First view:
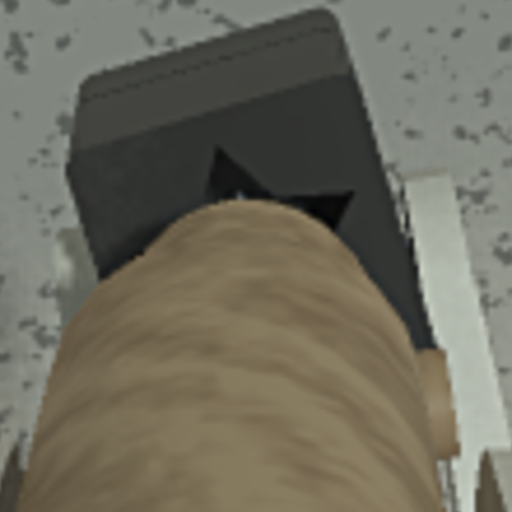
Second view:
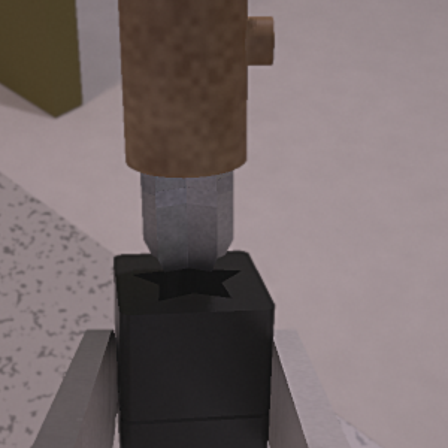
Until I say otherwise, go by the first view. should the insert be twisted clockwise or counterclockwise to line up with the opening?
counterclockwise
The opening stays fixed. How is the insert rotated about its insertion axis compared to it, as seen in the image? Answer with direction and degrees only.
clockwise 7.8 degrees
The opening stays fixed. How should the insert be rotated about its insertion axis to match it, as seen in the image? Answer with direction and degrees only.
counterclockwise 7.8 degrees
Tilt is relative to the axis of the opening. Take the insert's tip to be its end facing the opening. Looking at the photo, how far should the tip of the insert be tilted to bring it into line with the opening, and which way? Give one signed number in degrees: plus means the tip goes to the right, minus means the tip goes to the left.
-1.9°
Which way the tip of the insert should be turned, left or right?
It should be turned to the left.
